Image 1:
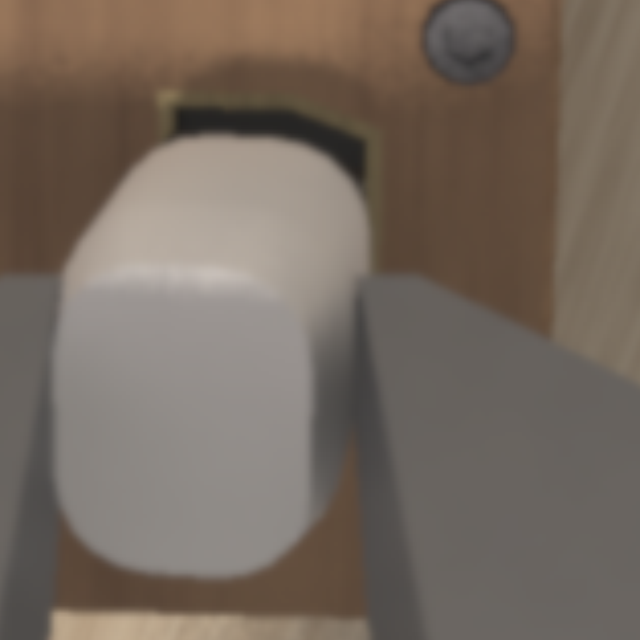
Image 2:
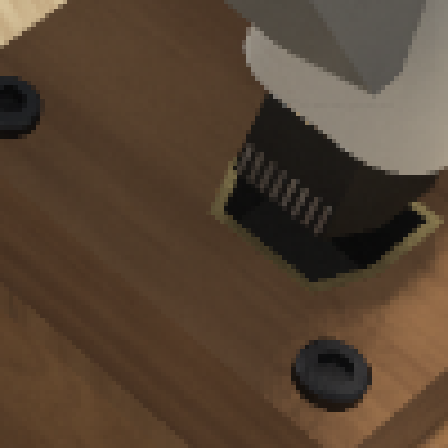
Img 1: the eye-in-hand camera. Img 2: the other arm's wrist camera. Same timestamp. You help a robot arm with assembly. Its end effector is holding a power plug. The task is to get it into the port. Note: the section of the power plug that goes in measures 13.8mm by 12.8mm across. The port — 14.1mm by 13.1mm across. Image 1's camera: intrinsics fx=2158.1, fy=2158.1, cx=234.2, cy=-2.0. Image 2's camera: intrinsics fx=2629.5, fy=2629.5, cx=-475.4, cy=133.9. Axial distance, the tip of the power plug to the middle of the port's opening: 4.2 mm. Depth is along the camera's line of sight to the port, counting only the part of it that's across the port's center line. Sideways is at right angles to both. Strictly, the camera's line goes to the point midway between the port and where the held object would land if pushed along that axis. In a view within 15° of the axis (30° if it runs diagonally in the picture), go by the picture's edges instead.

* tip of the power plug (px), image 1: x=266, y=237

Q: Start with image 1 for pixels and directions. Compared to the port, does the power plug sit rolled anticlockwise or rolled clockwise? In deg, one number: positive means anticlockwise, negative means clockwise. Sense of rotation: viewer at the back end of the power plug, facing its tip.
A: 0
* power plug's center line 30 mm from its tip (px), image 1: x=186, y=410
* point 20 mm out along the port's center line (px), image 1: x=258, y=309

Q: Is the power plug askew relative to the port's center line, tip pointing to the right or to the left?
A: right

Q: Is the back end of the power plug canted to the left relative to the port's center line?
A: yes
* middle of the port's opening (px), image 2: x=315, y=208
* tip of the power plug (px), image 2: x=321, y=173
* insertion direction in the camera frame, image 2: [-0.02, 0.62, 0.78]
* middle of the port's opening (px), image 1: x=269, y=208
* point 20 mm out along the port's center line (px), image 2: x=378, y=59
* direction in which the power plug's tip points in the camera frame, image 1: [0.15, -0.19, 0.97]
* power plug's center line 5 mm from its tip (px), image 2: x=340, y=134

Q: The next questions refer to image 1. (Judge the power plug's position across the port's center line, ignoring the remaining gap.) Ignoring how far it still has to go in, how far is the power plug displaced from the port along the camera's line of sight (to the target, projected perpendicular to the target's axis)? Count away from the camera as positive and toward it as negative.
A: +1 mm
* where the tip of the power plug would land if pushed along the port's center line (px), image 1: x=268, y=218
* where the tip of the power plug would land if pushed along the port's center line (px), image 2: x=309, y=203
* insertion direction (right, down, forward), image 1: [0.05, -0.20, 0.98]

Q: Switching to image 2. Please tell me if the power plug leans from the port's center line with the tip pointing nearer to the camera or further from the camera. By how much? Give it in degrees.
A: nearer, 6°

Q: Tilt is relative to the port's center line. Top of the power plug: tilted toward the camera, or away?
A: Away

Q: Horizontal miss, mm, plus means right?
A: -1 mm
